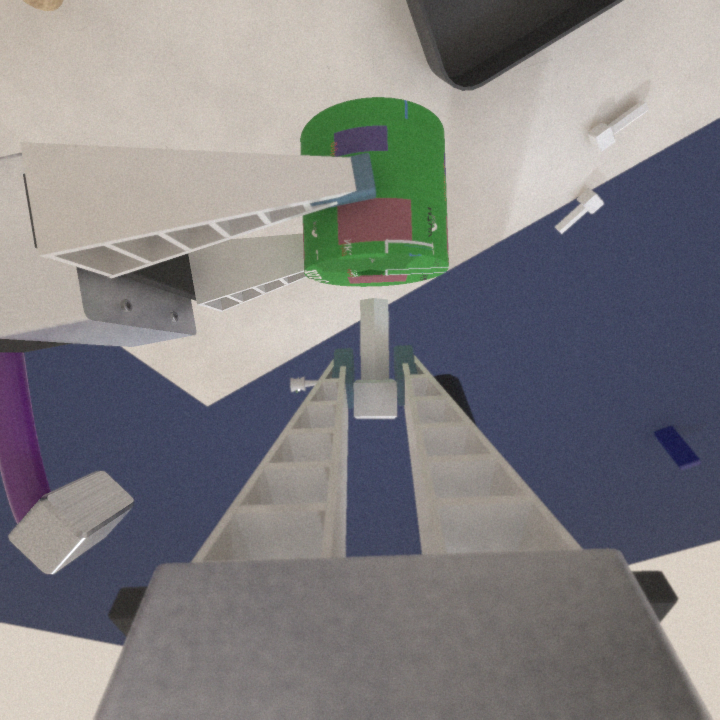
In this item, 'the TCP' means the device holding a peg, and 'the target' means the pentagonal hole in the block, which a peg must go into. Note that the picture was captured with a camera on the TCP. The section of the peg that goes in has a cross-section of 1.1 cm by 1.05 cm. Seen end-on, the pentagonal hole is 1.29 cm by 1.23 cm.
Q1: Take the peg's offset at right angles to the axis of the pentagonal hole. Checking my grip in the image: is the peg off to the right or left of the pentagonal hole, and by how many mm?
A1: Right, 1.0 mm
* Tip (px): [374, 300]
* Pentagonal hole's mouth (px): [370, 273]
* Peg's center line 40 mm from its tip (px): [375, 400]
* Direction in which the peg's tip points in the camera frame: [-0.01, -1.00, 0.03]
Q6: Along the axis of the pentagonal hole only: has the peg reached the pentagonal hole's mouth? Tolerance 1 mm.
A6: No
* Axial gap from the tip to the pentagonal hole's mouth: 11.2 mm
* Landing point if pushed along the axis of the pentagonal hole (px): [373, 272]
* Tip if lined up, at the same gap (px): [371, 301]
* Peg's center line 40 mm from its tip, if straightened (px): [377, 400]
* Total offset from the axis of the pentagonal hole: 2.1 mm
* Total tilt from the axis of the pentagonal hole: 2°
